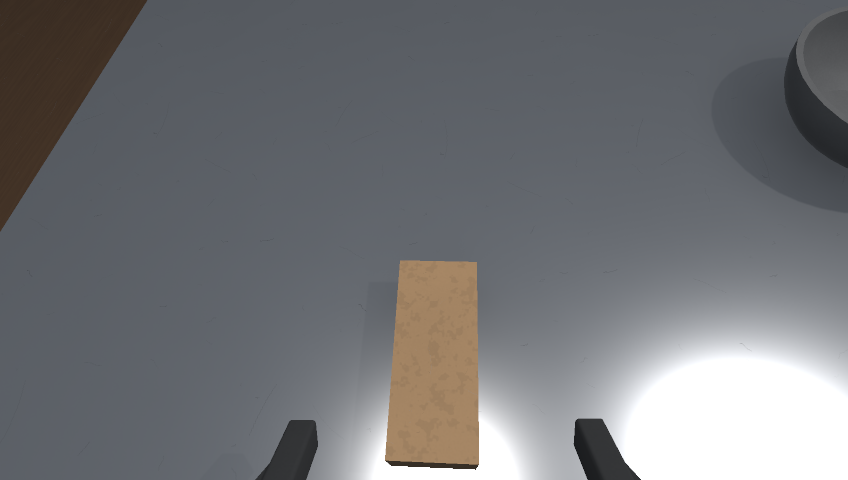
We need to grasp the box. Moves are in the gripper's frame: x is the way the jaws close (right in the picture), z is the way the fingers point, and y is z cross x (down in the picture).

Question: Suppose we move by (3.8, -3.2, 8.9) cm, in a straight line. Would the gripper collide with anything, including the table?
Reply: Yes
